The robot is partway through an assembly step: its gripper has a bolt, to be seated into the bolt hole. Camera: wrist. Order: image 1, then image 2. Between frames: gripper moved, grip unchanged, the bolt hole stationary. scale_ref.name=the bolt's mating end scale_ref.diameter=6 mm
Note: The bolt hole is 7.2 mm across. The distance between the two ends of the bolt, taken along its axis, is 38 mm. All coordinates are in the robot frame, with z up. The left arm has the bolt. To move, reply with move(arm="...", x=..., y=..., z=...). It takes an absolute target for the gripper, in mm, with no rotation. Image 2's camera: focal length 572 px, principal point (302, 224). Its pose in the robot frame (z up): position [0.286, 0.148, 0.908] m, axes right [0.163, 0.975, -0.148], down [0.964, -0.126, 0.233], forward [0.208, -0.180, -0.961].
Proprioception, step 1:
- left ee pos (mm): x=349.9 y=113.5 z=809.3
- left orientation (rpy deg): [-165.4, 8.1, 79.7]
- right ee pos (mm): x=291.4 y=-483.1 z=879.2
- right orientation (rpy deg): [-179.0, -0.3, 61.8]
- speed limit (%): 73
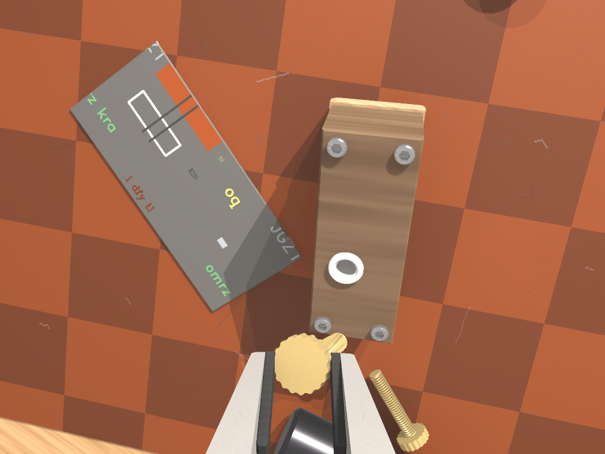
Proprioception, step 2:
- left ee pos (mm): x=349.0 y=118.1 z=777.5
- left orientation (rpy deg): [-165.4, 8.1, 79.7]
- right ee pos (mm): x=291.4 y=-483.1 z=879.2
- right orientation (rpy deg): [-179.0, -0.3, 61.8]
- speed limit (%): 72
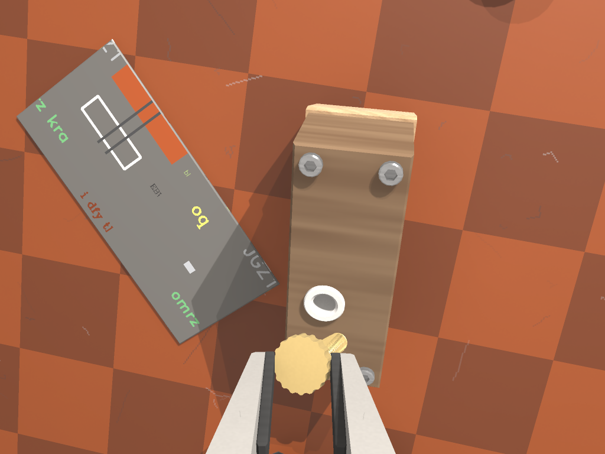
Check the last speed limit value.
72%
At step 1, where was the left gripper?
x=349.9 y=113.5 z=809.3
